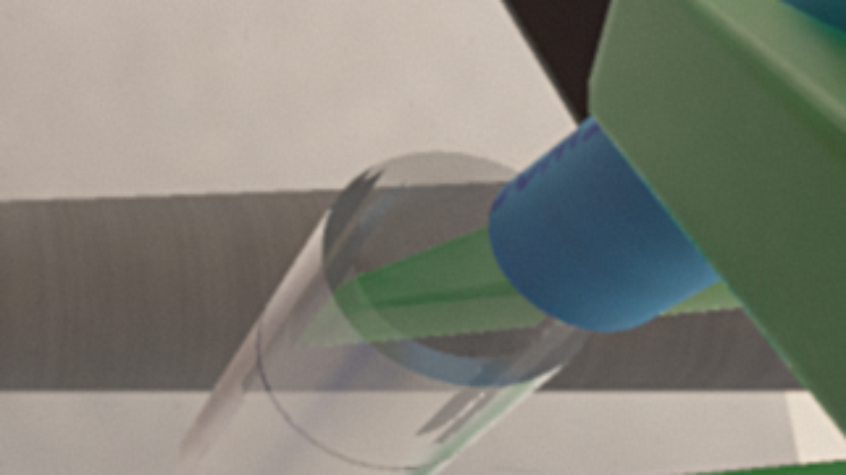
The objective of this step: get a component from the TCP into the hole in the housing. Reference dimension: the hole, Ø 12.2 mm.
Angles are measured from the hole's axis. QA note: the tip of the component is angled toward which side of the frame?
Left

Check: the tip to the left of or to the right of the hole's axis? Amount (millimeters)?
4.9 mm right

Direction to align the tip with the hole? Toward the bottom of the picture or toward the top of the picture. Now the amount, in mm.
1.1 mm up
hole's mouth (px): (458, 265)
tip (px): (575, 250)
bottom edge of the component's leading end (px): (601, 330)
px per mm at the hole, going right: 17.2
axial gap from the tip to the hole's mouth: 4.3 mm
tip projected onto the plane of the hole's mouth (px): (548, 276)
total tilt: 10°
